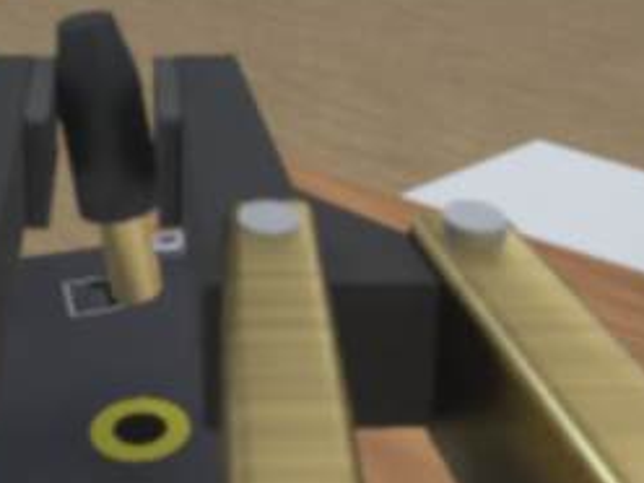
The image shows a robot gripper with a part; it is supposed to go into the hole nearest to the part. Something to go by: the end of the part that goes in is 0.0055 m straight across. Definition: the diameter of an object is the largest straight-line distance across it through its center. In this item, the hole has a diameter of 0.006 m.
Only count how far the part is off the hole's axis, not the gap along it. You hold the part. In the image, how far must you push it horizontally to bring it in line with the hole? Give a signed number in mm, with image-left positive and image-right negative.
+0.8 mm

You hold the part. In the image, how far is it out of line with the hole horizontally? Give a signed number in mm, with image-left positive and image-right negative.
-0.8 mm

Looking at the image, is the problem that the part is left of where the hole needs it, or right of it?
It's right of it.

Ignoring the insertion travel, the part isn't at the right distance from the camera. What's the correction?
Bring it closer to the camera.

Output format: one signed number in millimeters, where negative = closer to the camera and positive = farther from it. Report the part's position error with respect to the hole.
6.1

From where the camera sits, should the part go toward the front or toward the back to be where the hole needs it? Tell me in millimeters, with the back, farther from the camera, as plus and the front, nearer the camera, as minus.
-6.1 mm

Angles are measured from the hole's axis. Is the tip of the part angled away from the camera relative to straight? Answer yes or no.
yes

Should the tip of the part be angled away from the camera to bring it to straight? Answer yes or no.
no

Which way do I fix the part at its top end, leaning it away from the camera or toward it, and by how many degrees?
Away from the camera, 2°

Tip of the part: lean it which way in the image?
Left
